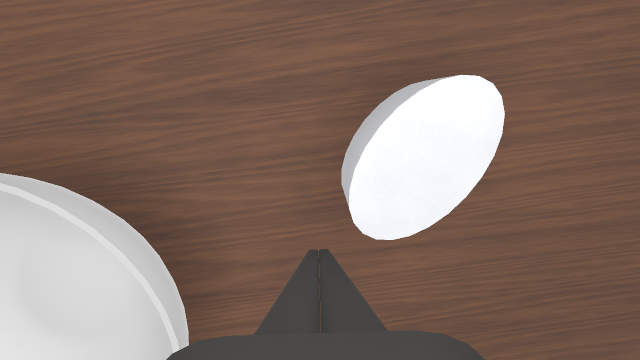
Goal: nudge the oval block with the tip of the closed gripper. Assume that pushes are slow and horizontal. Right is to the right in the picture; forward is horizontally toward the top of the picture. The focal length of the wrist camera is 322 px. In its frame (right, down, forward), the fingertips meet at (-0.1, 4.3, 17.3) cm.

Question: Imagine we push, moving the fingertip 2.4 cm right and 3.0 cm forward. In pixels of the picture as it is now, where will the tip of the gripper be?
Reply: (365, 206)

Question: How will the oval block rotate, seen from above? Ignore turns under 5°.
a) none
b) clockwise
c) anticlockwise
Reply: a

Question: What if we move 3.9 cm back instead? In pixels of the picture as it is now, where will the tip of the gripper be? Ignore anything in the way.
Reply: (319, 322)

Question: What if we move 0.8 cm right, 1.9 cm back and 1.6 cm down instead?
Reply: (332, 275)
